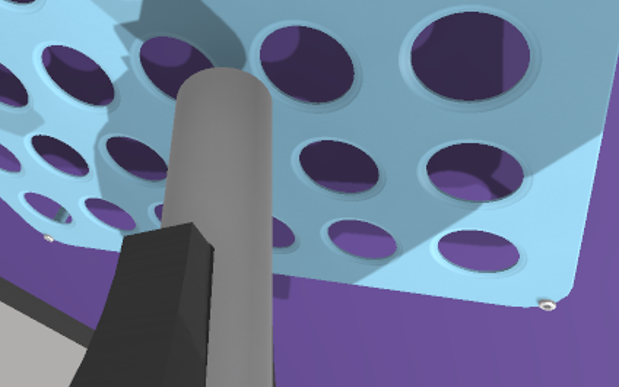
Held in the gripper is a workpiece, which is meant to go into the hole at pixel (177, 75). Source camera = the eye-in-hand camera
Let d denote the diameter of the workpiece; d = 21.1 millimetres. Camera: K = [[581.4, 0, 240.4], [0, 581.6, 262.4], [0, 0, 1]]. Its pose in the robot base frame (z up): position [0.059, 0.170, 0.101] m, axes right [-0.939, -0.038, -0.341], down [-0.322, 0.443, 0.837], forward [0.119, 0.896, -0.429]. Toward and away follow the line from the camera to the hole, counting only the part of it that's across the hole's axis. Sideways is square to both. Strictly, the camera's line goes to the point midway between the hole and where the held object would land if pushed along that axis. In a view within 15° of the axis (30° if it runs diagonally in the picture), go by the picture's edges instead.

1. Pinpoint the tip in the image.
[224, 105]
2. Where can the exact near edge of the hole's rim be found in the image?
[190, 47]
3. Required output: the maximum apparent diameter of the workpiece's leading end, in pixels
96 px
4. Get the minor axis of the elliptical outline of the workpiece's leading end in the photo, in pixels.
72 px
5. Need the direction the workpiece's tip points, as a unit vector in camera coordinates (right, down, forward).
[0.03, -0.85, 0.52]
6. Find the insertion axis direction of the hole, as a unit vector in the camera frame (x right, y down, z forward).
[0.34, -0.84, 0.43]
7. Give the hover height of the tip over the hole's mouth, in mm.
10.3 mm
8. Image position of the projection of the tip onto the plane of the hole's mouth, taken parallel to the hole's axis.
[240, 73]
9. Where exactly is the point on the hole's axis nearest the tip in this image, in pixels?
[160, 106]
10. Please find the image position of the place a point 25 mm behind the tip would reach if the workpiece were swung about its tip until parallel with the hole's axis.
[180, 195]
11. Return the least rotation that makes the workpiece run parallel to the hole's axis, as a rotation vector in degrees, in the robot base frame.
[-5, 18, 0]
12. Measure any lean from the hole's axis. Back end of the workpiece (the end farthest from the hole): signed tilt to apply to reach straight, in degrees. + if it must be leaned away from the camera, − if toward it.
11°
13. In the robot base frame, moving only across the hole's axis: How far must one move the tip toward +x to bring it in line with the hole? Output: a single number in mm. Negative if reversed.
15.8
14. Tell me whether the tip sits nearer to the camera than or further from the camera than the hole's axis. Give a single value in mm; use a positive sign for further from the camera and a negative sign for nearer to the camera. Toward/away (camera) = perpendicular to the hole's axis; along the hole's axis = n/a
-11.8
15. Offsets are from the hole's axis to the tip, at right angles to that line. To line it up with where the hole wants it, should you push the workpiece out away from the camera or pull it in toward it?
Push out
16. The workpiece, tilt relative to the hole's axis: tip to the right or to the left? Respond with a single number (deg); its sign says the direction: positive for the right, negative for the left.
-15
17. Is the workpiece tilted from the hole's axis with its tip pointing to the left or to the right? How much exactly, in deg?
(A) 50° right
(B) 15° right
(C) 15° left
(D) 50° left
C
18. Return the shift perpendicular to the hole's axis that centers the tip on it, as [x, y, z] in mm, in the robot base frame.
[15.8, 6.8, 0.0]
